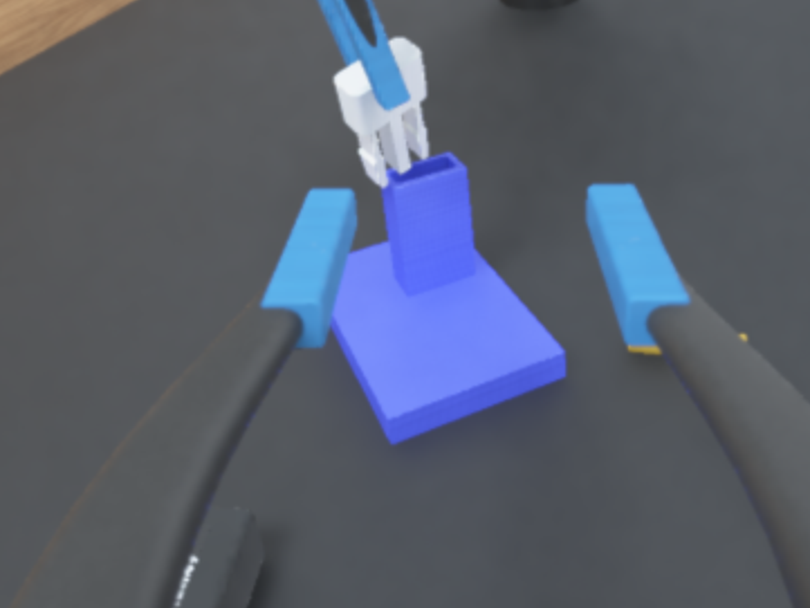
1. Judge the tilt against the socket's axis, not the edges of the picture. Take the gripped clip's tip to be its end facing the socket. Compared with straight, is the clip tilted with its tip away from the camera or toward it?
It's tilted with its tip away from the camera.
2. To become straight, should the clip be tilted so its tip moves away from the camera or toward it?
It should be tilted so its tip moves toward the camera.
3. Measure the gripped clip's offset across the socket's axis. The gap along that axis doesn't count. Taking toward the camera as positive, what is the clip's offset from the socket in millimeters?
4 mm
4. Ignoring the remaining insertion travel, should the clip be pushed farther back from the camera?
Yes.
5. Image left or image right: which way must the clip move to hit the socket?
Image right
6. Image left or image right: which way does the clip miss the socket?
Image left
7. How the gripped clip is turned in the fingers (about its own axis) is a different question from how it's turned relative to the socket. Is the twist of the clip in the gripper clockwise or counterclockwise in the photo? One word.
counterclockwise
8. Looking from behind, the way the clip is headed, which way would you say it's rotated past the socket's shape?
Counterclockwise.
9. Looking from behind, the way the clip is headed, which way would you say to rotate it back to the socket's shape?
Clockwise.
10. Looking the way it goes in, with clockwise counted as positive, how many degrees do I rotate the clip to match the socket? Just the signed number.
+15
